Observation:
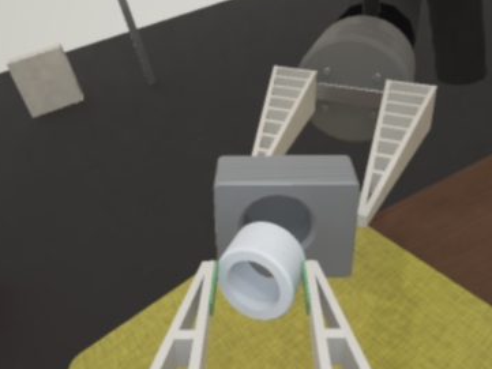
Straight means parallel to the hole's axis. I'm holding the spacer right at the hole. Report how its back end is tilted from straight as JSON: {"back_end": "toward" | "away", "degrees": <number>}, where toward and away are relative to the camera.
{"back_end": "toward", "degrees": 7}
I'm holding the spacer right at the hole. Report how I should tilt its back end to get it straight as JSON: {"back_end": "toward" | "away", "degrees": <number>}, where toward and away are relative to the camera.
{"back_end": "away", "degrees": 7}
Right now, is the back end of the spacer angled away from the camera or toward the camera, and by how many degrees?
Toward the camera, 7 degrees
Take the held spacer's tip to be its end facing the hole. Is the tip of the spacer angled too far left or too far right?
Too far right
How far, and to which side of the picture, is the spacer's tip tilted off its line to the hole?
21° to the right
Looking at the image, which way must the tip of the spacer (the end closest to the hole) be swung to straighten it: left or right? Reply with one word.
left
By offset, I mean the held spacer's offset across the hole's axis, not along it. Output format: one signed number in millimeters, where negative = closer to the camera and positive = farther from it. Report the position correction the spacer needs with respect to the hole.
1.8
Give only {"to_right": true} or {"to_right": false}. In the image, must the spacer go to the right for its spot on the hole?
{"to_right": true}
